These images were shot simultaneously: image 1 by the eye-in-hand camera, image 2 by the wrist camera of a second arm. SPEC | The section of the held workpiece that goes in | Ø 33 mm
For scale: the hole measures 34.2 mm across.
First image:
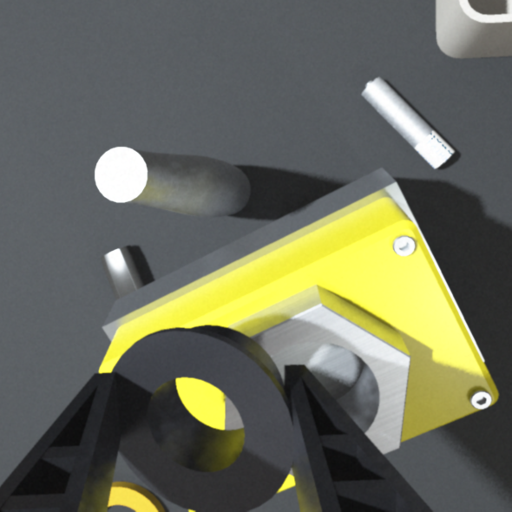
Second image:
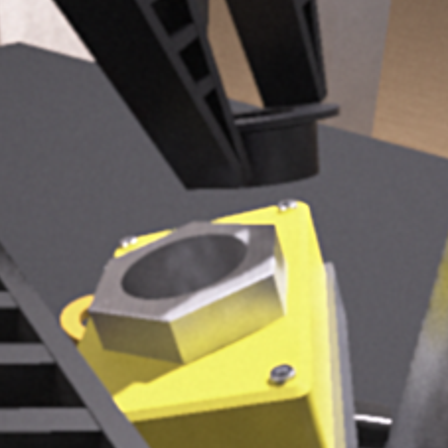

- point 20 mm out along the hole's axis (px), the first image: (323, 449)
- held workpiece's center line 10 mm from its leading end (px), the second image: (251, 139)
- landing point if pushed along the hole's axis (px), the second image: (266, 220)
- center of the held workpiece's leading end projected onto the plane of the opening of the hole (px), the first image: (221, 360)

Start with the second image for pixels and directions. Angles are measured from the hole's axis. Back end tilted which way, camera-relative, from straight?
Away from the camera.

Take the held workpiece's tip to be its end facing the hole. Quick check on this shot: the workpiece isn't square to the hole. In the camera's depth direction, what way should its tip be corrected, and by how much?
Away from the camera, 11°
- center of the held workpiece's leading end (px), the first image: (219, 387)
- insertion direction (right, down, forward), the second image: [0.34, 0.86, 0.39]
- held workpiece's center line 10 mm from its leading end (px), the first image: (204, 410)
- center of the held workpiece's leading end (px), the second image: (254, 177)
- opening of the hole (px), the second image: (182, 265)
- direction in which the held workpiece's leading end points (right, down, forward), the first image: [0.33, -0.22, 0.92]

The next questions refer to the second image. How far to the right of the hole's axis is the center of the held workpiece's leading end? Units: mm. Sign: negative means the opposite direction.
24.3

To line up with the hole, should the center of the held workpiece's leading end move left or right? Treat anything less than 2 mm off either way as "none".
left

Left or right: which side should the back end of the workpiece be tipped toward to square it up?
Left

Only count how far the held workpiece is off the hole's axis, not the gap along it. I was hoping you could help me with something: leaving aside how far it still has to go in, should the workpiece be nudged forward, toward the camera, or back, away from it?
forward

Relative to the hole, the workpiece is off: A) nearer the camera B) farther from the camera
B
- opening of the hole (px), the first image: (314, 399)

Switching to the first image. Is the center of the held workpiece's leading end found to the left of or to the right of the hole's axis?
left

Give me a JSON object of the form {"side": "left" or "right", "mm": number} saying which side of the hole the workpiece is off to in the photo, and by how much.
{"side": "left", "mm": 24.1}
